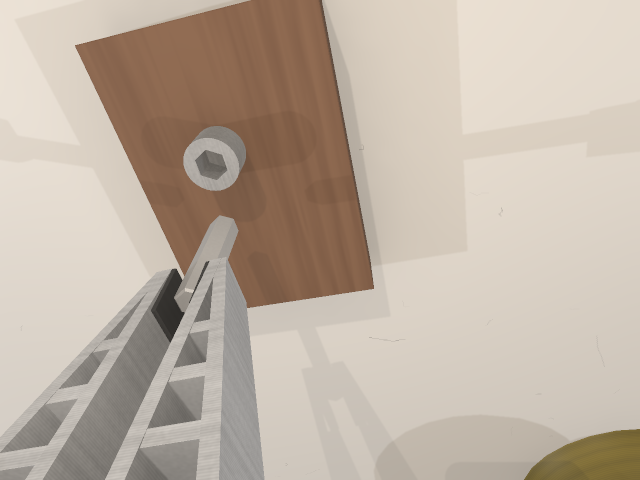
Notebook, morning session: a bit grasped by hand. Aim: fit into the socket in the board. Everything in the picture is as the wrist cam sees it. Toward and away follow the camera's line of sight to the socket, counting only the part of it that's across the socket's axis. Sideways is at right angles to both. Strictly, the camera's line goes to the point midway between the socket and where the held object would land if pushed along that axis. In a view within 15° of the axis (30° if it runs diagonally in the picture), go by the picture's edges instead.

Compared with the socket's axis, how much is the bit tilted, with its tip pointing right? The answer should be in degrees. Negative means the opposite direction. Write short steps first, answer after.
Tip at (225, 226)
10 mm back along its center line: (217, 243)
If it were straight, that would be at (217, 243)
The difference has a component of 0.1 px right
At about 3.46 px/mm, that's 0.1 / 3.46 = 0.0 mm
Its back end leans asin(0.0 / 10) = 0° that way
=> 0
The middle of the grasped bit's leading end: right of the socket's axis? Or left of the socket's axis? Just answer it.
right
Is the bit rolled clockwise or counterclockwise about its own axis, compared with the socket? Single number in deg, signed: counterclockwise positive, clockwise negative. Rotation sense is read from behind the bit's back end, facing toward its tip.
2
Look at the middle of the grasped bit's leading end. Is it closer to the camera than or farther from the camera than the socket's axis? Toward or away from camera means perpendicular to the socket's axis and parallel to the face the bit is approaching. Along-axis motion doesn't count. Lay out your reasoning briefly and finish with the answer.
Tip at (225, 226), socket at (211, 165)
Gap along the axis ≈ 2.8 mm
Pushed straight in, it lands at (226, 222)
Its miss has a component of 43.0 px farther from the camera
Scale that way ≈ 2.82 px/mm
Offset = 43.0 / 2.82 = 15.2 mm
=> farther
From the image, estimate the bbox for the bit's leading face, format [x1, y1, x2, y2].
[213, 216, 236, 236]
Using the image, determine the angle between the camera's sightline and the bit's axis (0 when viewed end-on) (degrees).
33
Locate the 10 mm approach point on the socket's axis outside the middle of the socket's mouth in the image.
(202, 178)
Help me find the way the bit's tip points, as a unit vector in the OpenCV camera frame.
[0.03, -0.52, 0.85]
